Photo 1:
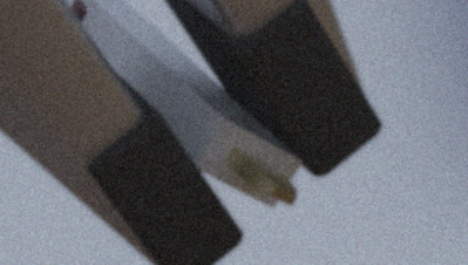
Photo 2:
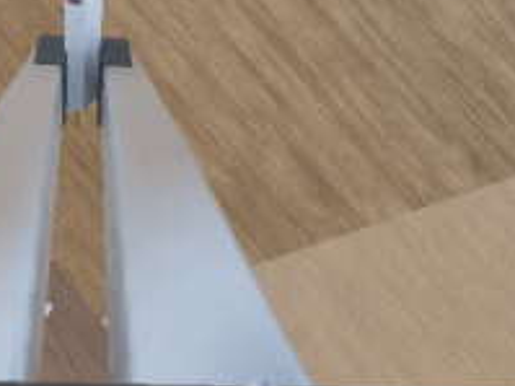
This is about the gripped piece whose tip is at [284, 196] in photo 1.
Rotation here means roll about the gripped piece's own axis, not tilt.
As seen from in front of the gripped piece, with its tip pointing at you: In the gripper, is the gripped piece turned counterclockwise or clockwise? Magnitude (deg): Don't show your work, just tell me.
counterclockwise, 23°

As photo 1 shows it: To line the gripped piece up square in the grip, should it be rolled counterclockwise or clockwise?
clockwise

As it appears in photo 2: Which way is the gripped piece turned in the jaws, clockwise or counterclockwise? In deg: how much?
clockwise, 23°

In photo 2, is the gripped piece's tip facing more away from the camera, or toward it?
away

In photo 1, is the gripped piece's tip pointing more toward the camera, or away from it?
toward
